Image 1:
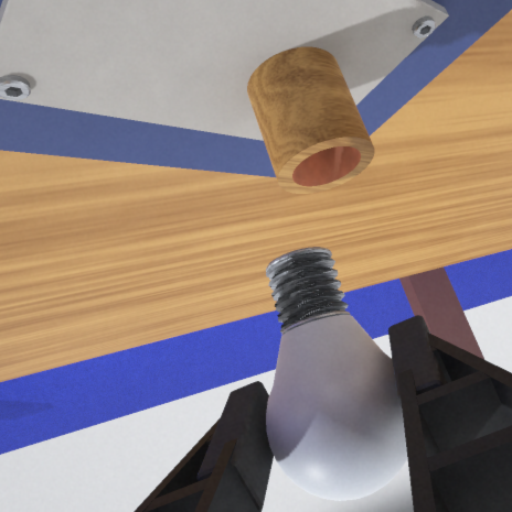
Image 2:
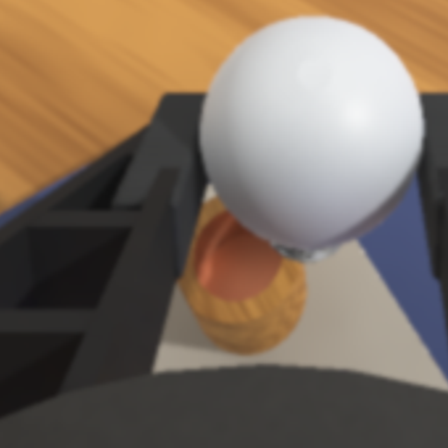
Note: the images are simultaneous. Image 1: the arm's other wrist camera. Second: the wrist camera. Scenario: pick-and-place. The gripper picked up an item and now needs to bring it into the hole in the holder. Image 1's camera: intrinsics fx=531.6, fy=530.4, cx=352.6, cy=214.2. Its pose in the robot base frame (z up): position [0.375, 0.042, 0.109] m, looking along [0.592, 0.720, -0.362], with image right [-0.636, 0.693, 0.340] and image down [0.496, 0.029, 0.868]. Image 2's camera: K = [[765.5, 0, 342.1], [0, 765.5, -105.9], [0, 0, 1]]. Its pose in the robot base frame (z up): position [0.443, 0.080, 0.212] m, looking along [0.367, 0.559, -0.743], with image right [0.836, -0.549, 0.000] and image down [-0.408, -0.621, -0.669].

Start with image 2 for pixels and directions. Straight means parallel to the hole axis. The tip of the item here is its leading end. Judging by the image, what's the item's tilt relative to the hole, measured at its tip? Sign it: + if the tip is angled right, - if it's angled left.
-3°
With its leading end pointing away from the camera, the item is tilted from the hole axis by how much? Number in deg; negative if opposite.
1
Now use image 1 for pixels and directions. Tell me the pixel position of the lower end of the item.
[298, 260]
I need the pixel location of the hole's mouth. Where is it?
[327, 167]
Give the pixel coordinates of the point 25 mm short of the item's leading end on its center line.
[326, 361]
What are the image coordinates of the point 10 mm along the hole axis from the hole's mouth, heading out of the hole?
[340, 201]
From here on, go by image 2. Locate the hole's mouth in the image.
[238, 252]
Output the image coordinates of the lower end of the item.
[307, 215]
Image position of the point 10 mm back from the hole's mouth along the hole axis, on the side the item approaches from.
[233, 235]
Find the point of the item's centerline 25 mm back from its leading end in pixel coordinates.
[310, 160]
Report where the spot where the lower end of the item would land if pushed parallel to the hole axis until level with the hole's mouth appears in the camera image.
[311, 250]
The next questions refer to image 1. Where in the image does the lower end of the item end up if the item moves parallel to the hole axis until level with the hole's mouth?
[275, 191]
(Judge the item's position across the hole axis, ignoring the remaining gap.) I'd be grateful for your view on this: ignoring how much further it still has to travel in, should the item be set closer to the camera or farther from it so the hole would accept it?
closer
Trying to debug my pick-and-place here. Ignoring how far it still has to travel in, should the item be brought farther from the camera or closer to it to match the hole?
Closer
